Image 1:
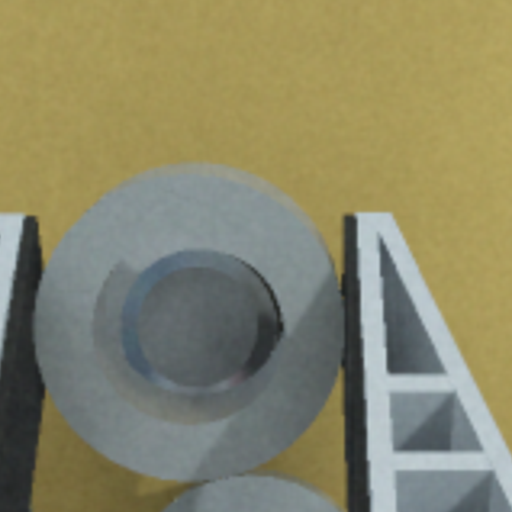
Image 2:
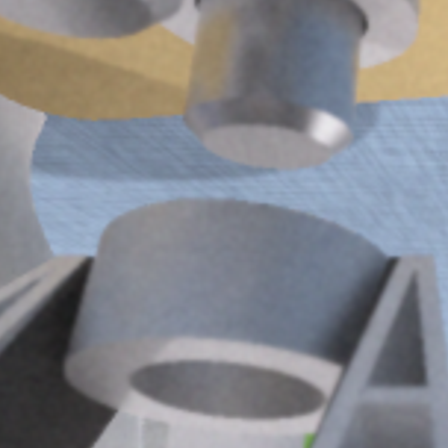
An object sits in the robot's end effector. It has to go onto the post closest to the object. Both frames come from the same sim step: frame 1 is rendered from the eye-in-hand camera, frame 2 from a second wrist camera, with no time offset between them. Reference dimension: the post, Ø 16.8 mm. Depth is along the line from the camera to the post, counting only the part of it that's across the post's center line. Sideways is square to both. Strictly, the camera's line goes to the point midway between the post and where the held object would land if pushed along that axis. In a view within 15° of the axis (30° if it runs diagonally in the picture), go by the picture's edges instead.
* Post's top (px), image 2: [268, 148]
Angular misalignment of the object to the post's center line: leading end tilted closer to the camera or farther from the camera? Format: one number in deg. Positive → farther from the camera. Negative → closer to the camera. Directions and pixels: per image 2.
10
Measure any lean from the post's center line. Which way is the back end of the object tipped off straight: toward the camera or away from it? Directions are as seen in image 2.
The back end is tipped toward the camera.
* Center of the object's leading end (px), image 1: [196, 306]
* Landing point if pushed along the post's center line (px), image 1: [202, 309]
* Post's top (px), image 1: [197, 326]
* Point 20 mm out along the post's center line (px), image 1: [185, 323]
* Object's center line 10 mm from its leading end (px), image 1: [191, 323]
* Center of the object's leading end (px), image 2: [255, 265]
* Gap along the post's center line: 12 mm
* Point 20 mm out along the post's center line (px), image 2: [246, 338]
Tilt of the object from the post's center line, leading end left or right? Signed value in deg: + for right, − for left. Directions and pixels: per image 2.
4
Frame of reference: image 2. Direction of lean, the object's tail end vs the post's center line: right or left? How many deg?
Left, 4°
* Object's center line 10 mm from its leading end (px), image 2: [237, 358]
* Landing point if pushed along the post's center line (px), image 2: [268, 154]
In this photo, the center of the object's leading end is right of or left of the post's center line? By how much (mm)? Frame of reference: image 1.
Right, 1 mm
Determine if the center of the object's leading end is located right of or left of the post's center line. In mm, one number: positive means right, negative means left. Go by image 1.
1
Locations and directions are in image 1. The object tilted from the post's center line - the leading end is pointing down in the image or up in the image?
Up
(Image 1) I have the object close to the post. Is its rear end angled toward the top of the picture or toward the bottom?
Bottom
